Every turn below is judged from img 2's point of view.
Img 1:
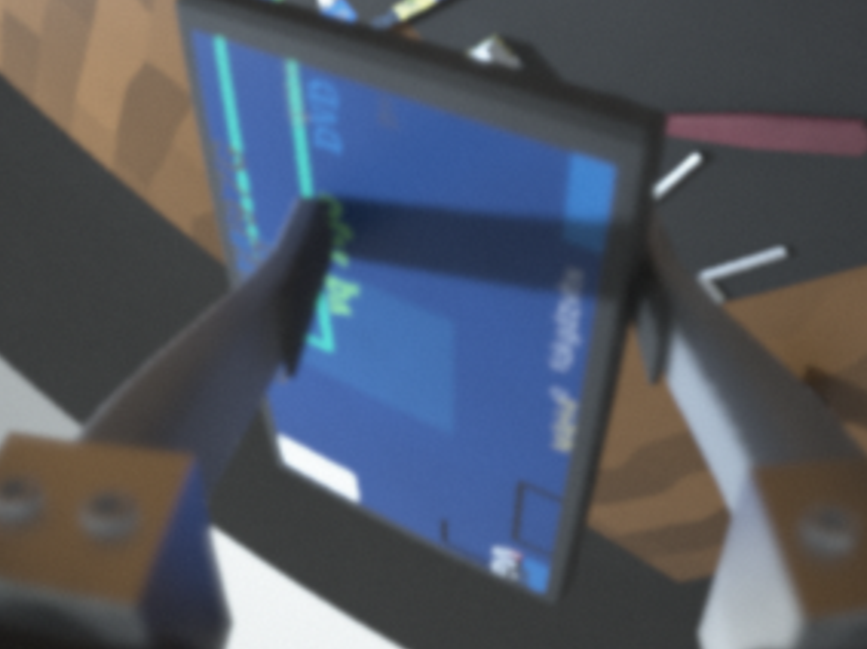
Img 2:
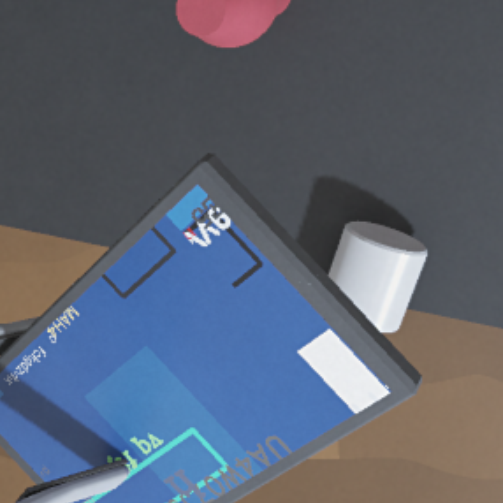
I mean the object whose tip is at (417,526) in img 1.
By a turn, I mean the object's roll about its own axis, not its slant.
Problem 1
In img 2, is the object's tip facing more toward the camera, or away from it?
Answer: toward
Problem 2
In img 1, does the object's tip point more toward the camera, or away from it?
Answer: away
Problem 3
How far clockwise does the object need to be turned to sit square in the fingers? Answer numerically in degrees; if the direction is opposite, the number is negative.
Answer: 28.0
